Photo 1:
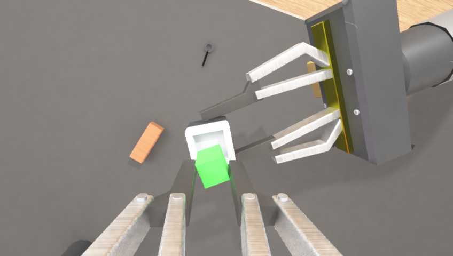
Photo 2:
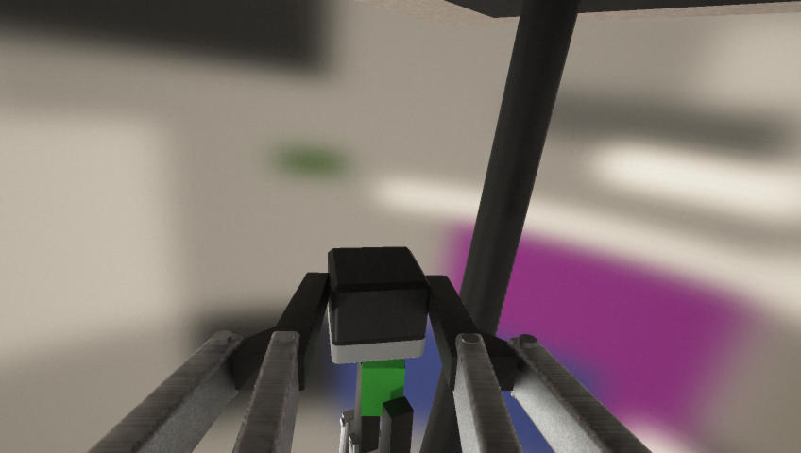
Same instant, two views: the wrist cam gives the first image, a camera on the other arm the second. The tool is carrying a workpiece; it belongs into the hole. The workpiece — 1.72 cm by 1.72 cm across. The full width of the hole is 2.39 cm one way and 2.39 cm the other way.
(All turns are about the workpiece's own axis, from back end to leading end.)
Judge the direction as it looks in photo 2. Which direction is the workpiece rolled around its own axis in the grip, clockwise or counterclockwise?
Clockwise
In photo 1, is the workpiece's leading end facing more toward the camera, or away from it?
Away
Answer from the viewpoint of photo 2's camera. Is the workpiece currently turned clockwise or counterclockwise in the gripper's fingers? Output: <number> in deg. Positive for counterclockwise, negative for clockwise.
-22
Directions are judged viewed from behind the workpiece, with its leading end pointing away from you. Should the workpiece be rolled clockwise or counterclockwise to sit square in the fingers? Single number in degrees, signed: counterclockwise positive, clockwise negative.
-22
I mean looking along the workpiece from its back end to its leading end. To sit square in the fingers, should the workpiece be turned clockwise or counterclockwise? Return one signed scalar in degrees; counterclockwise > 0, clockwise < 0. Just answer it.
-22
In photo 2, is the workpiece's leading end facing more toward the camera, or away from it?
Toward
